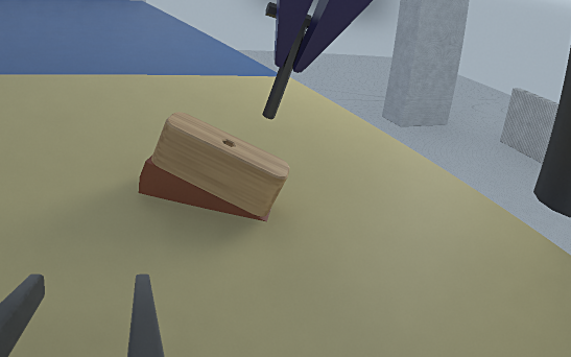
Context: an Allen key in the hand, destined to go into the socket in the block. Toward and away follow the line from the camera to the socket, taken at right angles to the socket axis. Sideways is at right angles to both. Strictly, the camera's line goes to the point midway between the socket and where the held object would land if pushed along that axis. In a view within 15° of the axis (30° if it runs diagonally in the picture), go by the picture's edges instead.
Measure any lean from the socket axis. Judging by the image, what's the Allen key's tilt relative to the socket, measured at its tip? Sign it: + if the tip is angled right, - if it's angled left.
3.7°

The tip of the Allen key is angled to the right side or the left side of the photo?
It is angled to the right side.

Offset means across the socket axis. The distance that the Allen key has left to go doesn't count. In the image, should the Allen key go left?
Yes
